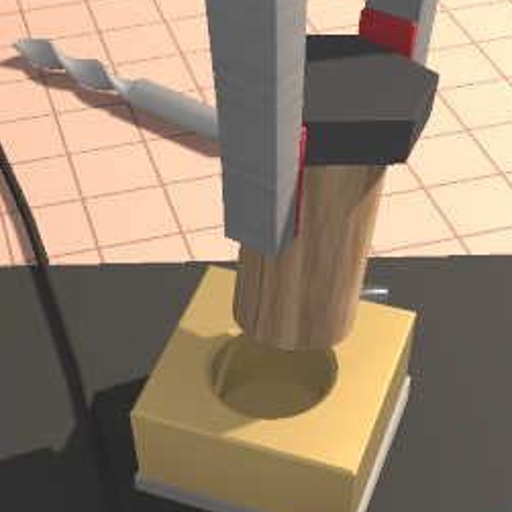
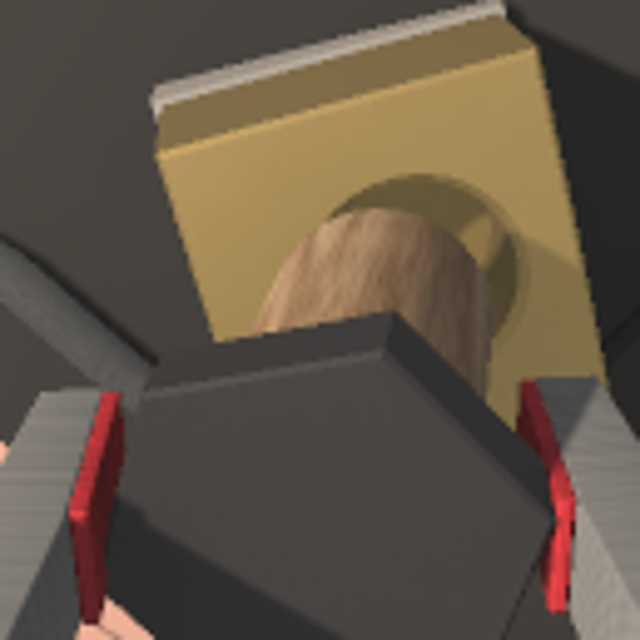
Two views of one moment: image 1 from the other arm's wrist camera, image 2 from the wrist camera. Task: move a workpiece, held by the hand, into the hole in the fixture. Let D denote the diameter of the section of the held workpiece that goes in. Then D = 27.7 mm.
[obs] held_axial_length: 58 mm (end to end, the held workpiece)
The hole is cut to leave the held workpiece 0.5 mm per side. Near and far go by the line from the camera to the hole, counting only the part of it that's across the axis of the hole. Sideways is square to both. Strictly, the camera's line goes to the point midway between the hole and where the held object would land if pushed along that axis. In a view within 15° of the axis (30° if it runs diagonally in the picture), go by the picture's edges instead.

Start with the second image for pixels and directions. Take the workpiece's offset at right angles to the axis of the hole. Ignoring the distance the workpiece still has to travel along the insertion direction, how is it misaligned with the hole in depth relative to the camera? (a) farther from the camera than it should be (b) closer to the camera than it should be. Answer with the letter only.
b

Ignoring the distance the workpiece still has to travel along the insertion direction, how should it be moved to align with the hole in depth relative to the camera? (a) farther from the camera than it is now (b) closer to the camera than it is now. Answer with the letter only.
a

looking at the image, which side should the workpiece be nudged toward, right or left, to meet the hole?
right

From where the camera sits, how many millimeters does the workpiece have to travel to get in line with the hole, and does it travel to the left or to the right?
5.0 mm, to the right

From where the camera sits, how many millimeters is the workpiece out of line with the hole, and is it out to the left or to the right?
5.0 mm, to the left

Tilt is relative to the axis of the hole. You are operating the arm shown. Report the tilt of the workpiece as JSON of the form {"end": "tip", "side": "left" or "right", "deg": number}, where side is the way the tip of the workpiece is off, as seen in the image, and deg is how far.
{"end": "tip", "side": "right", "deg": 12.5}

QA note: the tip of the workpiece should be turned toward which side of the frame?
Left
